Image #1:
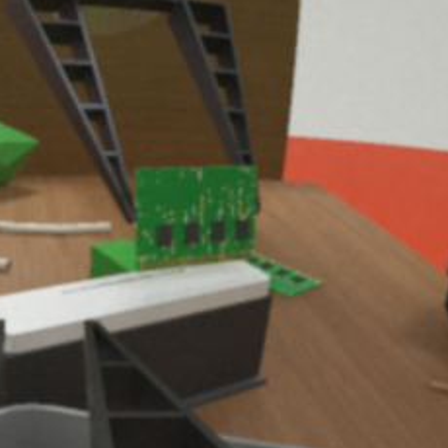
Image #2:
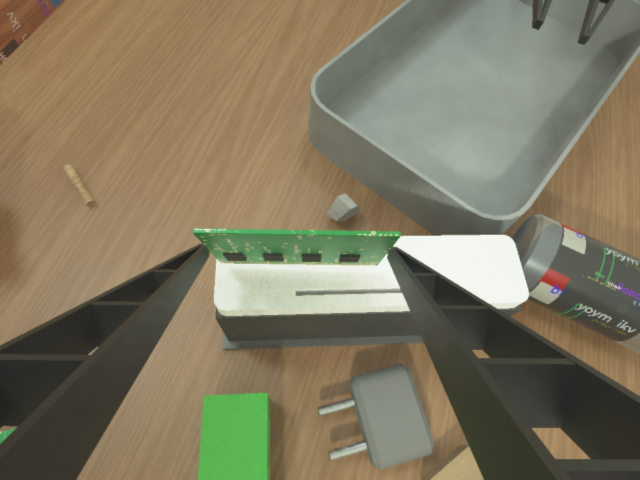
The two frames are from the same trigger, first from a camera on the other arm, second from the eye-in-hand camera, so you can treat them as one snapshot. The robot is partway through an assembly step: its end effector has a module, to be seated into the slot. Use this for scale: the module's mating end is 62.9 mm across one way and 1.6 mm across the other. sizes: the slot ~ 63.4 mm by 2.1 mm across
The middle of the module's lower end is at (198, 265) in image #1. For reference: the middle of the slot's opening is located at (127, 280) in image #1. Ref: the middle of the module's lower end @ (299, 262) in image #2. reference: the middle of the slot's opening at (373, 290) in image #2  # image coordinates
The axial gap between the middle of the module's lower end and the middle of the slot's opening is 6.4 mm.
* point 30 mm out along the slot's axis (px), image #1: (131, 214)
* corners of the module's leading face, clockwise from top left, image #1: (137, 271), (249, 258), (252, 259), (139, 272)
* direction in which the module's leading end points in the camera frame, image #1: [0.02, 0.96, 0.27]
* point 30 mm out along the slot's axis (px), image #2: (389, 262)
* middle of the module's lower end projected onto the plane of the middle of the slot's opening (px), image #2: (299, 268)
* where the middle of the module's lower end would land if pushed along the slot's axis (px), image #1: (196, 278)
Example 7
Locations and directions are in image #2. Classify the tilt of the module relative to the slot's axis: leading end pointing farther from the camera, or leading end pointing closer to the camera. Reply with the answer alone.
farther
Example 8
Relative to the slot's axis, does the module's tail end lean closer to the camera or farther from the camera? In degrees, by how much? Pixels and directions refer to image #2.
10.9 degrees closer
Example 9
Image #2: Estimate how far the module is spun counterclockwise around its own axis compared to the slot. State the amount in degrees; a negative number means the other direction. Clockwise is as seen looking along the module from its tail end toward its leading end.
-2.7
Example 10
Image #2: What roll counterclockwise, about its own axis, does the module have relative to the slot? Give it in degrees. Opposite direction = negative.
-2.7
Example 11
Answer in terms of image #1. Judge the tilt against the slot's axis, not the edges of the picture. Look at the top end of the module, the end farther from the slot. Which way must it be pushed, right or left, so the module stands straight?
Right
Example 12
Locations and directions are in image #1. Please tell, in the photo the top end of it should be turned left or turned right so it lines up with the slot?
right
